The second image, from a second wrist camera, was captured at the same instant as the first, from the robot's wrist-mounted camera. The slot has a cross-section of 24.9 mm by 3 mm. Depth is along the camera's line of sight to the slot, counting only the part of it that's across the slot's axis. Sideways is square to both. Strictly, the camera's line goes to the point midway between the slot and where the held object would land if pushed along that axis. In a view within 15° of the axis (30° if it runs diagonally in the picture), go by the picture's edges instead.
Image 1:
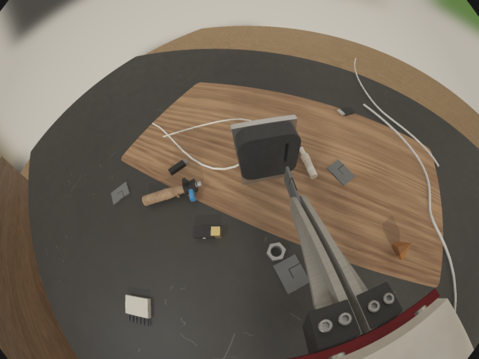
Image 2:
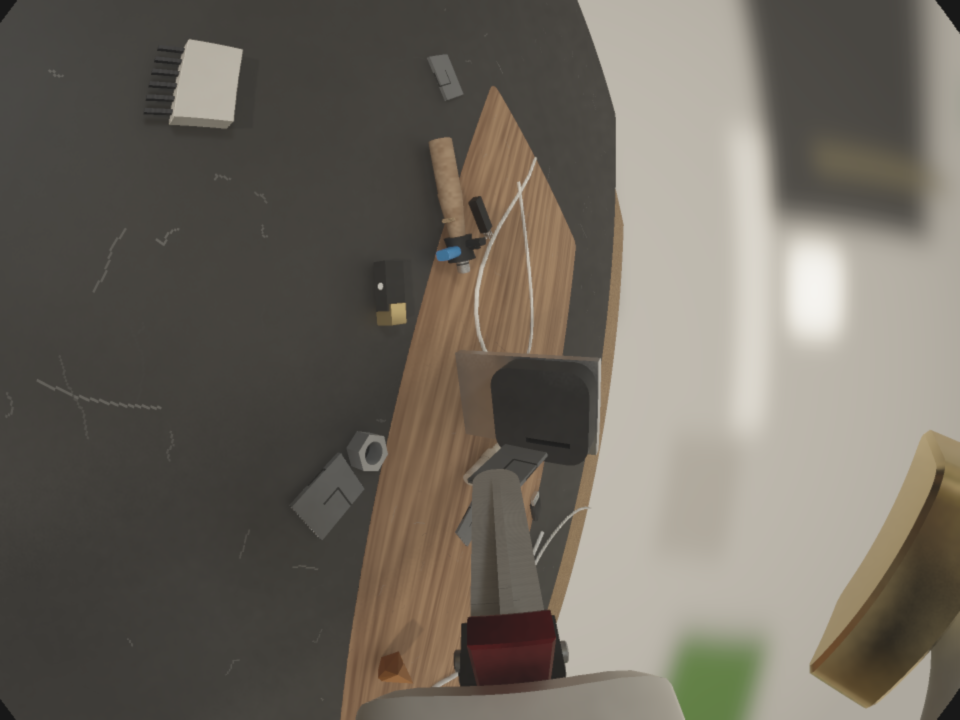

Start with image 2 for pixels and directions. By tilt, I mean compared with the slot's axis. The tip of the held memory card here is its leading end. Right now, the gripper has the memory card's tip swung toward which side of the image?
Right
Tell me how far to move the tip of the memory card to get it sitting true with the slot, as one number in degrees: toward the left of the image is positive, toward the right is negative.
4.4°
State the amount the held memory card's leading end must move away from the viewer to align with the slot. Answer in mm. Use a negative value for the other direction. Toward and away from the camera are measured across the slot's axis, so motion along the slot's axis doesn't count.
1.3
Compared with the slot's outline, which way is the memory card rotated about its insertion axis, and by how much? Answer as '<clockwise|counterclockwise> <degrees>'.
counterclockwise 3.3
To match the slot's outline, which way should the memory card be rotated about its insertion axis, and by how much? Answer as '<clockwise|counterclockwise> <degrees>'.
clockwise 3.3
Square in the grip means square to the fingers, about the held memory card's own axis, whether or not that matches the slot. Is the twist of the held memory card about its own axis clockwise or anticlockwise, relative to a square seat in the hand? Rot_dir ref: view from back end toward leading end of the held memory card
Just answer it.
anticlockwise
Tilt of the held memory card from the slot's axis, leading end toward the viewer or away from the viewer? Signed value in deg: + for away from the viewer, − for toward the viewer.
-6.5
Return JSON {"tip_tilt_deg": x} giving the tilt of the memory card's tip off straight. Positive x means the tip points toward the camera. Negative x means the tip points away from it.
{"tip_tilt_deg": 6.5}
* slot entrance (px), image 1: (286, 153)
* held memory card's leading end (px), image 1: (285, 173)
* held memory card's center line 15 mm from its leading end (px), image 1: (291, 189)
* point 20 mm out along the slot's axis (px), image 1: (293, 172)
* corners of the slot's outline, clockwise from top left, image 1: (285, 143), (289, 143), (286, 162), (283, 162)
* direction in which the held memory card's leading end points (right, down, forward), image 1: [-0.21, -0.87, 0.44]
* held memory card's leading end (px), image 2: (525, 449)
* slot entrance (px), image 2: (547, 443)
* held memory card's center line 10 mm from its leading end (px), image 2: (515, 460)
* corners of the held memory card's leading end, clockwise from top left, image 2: (505, 443), (547, 452), (547, 455), (505, 447)
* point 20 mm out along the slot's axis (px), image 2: (533, 463)
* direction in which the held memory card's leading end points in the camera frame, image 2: [0.59, -0.35, 0.73]
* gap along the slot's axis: 16.4 mm
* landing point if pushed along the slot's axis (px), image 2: (537, 434)
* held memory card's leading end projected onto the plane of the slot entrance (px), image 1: (280, 158)
